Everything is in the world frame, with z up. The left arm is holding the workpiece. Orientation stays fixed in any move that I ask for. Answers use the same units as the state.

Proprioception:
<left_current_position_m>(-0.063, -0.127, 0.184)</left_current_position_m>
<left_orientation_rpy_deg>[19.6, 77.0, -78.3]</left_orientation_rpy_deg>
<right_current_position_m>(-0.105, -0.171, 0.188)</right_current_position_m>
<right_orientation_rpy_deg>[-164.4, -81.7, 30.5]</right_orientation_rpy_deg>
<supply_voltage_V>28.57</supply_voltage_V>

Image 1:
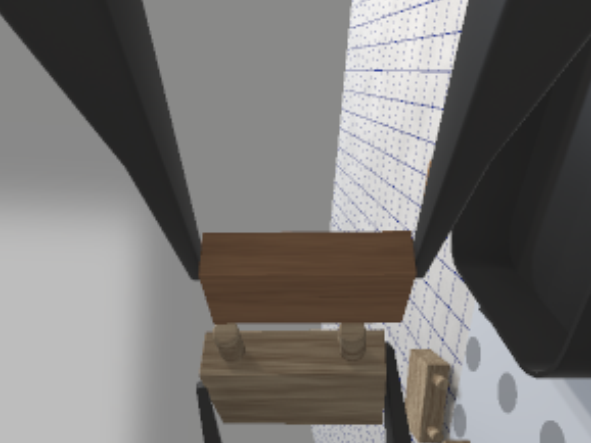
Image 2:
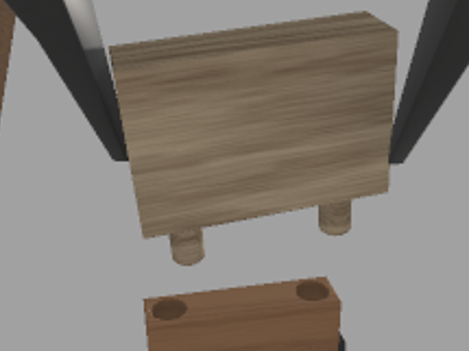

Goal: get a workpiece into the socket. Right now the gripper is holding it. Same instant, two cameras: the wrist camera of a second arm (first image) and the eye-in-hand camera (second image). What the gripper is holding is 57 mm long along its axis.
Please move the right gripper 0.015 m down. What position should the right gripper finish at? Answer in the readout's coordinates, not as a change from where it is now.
(-0.105, -0.171, 0.173)
